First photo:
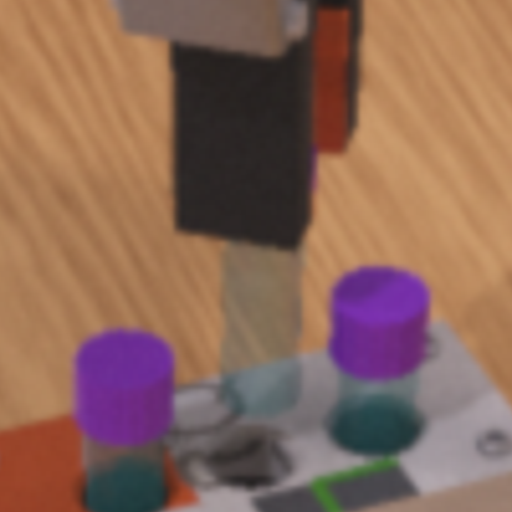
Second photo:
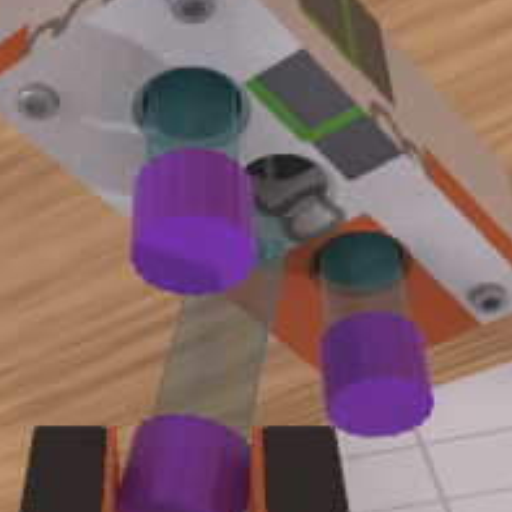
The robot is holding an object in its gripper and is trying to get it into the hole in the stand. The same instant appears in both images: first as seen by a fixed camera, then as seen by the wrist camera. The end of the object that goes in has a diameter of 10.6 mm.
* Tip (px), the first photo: [259, 402]
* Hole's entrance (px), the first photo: [251, 457]
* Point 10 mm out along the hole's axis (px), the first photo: [251, 399]
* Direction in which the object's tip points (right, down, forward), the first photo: [0.03, 0.88, 0.48]
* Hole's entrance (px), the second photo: [281, 193]
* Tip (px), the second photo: [245, 229]
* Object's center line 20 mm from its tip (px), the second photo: [213, 367]
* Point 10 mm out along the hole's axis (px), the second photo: [286, 254]
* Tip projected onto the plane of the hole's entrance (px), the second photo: [243, 194]
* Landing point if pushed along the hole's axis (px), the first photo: [258, 435]

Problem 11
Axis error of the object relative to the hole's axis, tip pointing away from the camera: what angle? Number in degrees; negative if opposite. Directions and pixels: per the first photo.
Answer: -13

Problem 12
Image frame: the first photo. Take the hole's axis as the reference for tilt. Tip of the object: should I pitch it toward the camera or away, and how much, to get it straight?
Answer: Away, 13°

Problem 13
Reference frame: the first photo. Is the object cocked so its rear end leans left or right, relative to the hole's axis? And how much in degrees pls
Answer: 1° right

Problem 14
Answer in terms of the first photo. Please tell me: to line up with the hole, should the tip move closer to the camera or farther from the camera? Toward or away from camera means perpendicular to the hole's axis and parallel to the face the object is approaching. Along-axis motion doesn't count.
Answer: Closer

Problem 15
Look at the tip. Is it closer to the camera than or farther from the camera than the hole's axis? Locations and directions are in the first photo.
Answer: Farther

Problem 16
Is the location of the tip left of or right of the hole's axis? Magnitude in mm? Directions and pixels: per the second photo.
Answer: 4.7 mm left

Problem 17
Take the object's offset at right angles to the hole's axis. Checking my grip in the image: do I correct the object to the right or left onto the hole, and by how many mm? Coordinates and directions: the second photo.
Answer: Right, 4.7 mm
